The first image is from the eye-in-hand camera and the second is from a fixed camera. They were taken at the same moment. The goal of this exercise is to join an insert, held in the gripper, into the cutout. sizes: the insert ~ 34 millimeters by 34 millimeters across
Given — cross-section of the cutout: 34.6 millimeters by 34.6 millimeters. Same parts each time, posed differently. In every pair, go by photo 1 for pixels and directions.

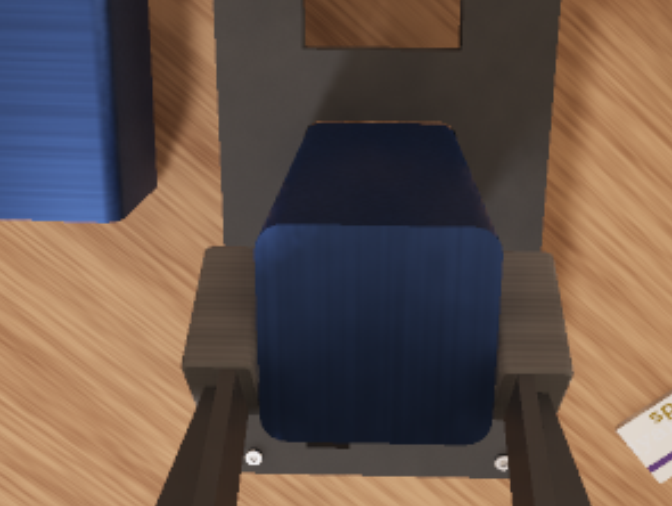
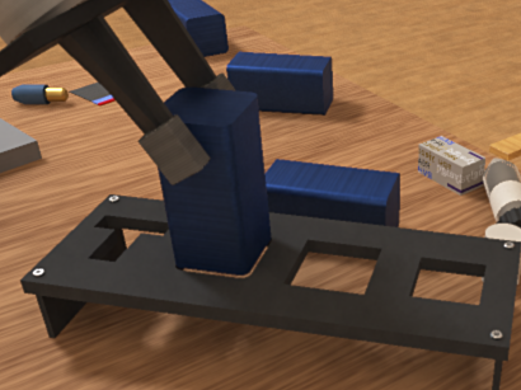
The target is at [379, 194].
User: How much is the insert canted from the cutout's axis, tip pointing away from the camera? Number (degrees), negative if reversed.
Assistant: 0
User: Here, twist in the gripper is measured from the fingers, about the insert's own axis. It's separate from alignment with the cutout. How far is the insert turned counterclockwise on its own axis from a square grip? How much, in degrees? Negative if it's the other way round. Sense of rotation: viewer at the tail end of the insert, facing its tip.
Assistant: 0
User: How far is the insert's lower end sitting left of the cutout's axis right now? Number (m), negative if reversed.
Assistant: 0.0000
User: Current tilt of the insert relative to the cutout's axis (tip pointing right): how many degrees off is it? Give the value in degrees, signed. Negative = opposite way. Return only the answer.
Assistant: 0

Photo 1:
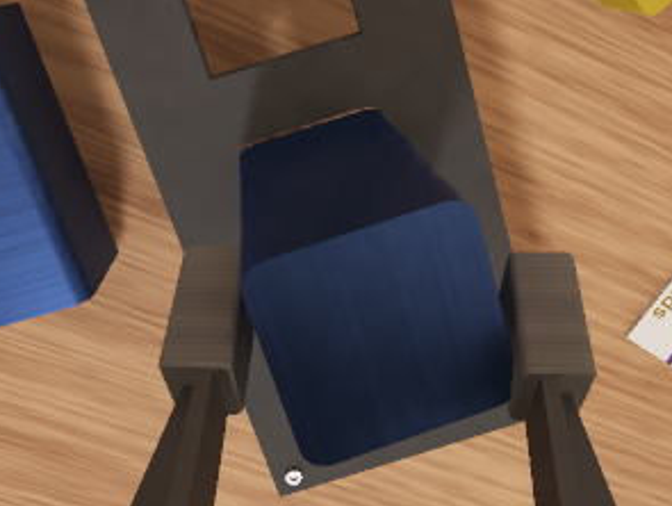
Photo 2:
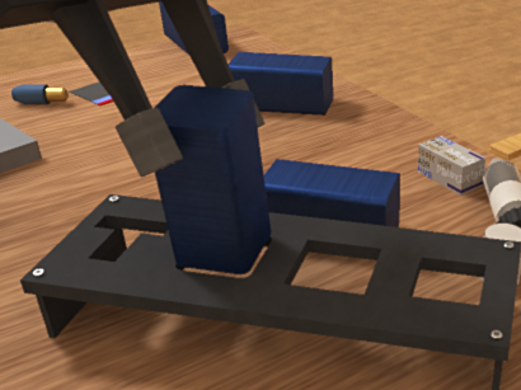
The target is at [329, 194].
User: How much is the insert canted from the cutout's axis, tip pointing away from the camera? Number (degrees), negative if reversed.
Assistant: 0
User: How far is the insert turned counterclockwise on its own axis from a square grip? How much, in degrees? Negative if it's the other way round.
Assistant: 16
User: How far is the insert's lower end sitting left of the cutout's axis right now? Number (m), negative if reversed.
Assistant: 0.0000
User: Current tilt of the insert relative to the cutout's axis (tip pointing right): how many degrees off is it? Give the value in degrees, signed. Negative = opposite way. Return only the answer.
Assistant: -4

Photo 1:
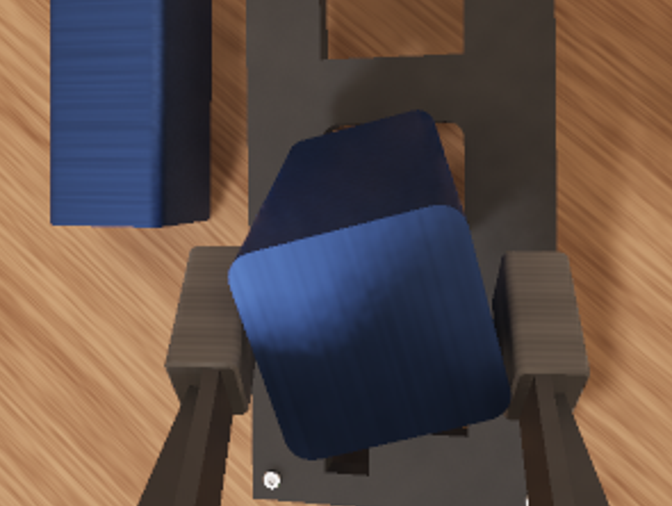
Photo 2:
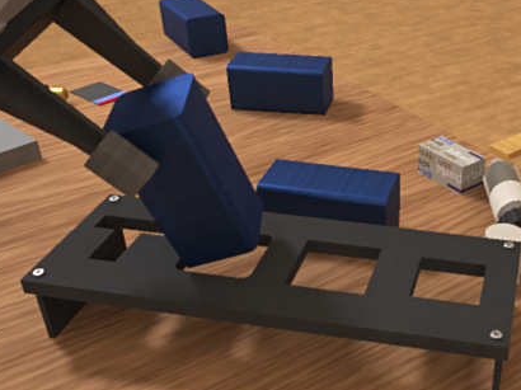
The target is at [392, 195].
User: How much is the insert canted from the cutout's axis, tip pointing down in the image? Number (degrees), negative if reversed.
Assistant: -15
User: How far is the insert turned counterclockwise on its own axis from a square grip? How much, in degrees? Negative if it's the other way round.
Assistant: 16
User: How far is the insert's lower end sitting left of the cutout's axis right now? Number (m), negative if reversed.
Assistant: 0.0021
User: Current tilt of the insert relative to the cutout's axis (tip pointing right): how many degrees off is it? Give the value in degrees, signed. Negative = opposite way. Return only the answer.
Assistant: -11

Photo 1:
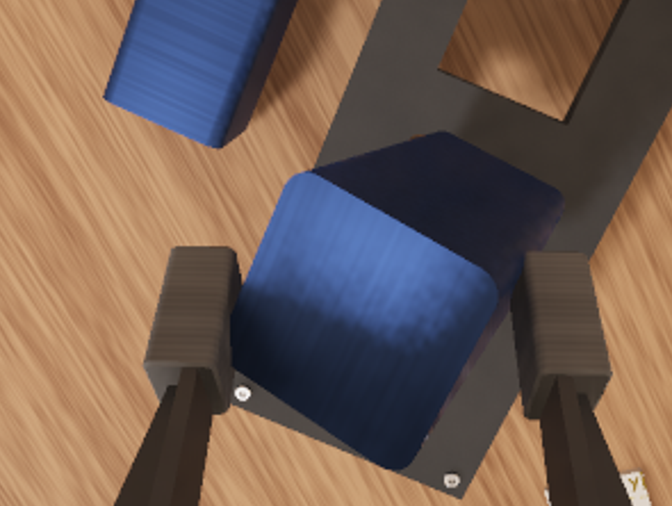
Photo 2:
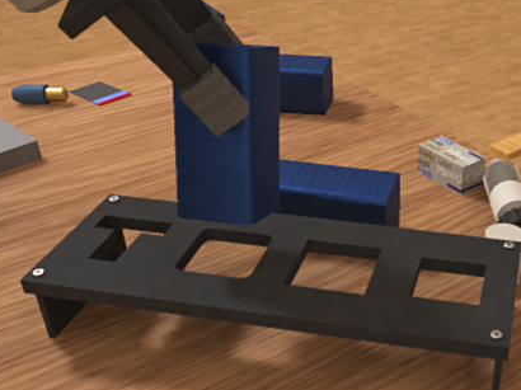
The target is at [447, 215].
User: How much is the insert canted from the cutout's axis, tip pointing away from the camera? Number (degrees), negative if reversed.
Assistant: 7
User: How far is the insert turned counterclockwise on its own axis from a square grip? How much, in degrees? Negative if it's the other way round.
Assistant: -24
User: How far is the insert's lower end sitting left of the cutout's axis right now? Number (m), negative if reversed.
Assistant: -0.0047
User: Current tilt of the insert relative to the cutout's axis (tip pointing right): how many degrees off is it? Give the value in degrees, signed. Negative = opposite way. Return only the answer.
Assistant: 16

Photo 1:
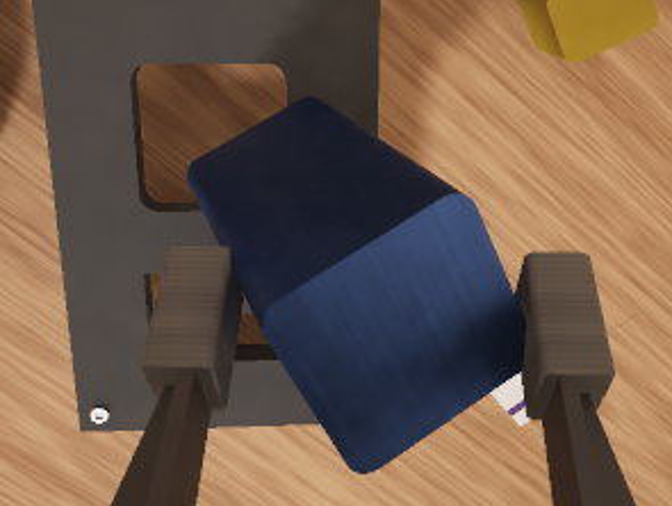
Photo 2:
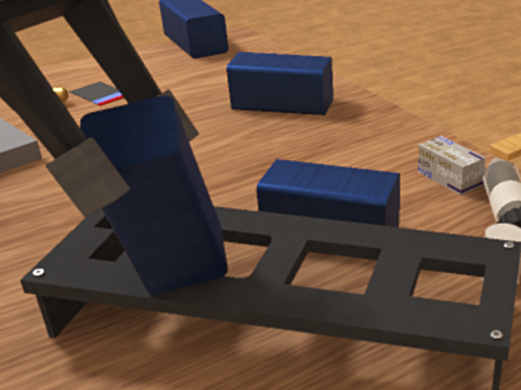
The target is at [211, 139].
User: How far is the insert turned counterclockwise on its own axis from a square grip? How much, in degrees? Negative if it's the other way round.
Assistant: 26
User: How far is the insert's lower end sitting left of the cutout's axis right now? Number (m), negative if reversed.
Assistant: -0.0192
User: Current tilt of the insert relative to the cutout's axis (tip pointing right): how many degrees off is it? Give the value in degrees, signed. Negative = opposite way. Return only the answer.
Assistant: -17
